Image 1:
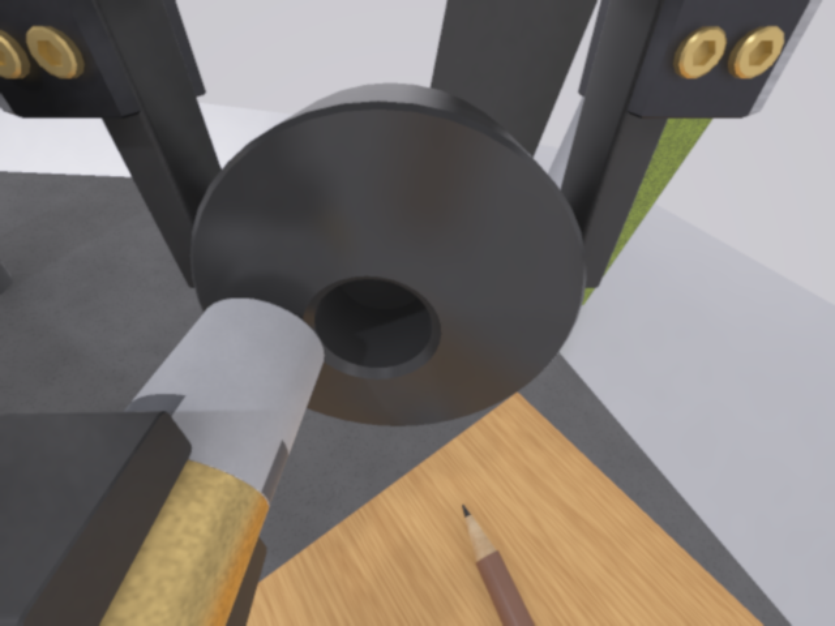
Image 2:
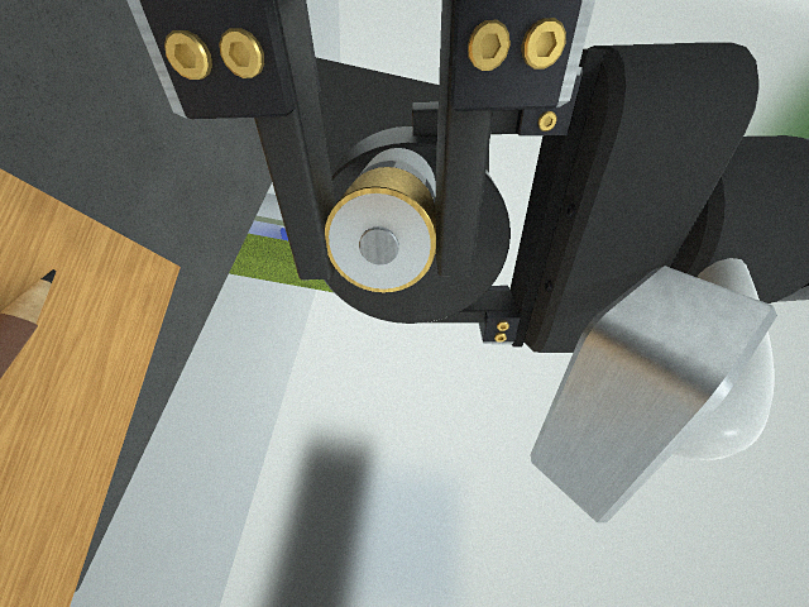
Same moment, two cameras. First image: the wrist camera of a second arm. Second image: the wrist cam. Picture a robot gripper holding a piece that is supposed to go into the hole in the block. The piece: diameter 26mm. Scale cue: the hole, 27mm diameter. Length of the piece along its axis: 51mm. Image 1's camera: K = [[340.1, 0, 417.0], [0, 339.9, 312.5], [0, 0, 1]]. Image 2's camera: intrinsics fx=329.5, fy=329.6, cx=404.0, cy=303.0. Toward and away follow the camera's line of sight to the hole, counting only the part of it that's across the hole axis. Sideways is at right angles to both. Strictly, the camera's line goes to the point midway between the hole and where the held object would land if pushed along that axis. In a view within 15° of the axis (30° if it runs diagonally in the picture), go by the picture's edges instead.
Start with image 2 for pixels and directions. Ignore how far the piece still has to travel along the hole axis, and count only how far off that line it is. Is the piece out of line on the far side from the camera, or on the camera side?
On the camera side, 23.0 mm.

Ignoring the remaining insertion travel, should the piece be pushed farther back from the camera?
Yes.

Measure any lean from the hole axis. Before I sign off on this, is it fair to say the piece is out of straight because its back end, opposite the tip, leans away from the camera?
No

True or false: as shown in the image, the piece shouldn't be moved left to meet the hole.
True

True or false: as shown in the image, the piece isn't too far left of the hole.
False

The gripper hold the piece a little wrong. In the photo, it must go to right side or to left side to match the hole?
Right side

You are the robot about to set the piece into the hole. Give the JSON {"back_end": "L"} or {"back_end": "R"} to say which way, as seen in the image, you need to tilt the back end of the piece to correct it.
{"back_end": "R"}
